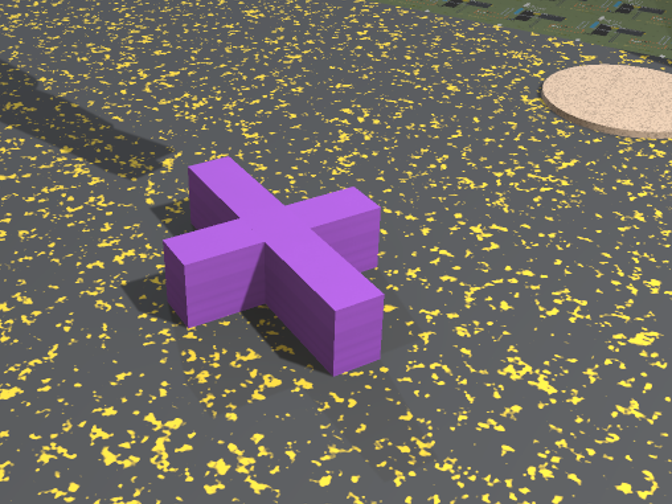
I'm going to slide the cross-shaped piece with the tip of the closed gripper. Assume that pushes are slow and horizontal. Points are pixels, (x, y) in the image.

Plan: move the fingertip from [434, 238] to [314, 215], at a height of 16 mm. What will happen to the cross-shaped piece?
It slides, and turns counterclockwise by about 30° (seen from above).
